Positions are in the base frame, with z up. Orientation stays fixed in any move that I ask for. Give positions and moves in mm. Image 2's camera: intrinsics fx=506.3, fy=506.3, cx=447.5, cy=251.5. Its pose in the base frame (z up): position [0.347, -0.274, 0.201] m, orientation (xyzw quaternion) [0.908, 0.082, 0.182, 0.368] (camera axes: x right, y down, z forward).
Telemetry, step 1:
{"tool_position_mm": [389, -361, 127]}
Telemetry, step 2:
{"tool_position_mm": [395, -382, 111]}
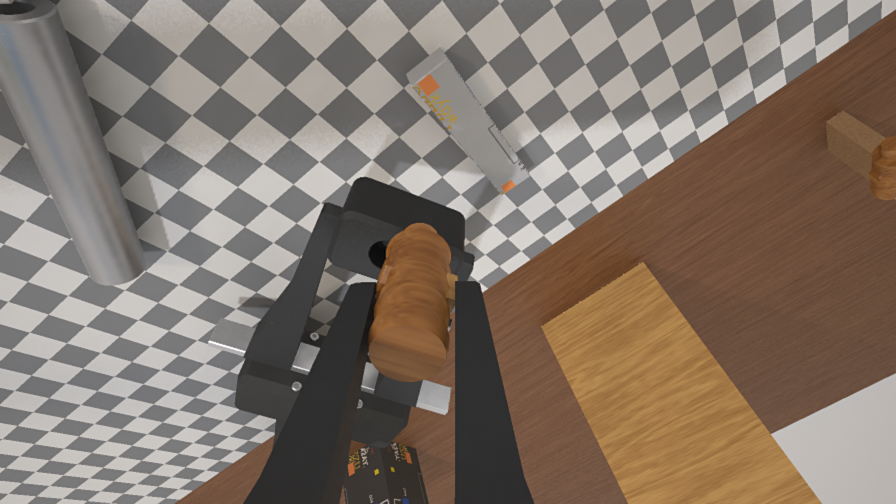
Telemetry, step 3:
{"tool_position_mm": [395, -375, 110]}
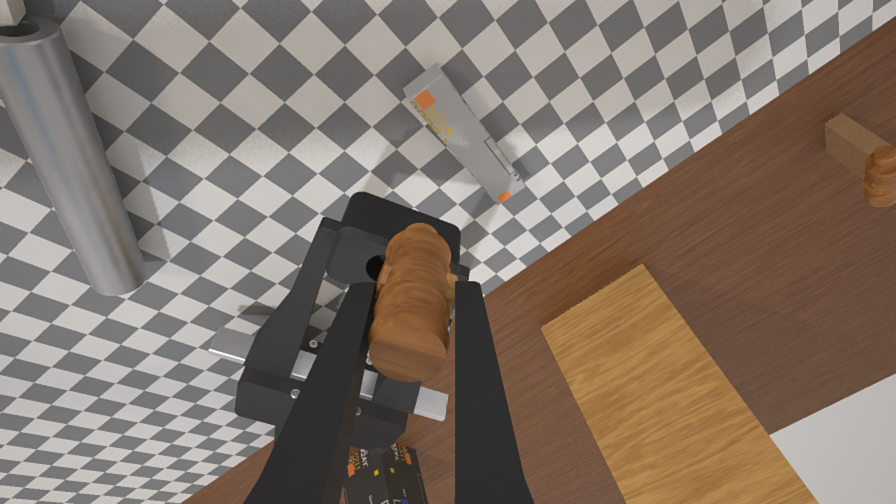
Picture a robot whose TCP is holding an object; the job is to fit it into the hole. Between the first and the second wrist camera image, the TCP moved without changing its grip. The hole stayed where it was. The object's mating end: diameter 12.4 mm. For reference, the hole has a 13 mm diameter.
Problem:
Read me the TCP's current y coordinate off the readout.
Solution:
-375
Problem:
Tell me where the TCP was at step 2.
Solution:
[395, -382, 111]
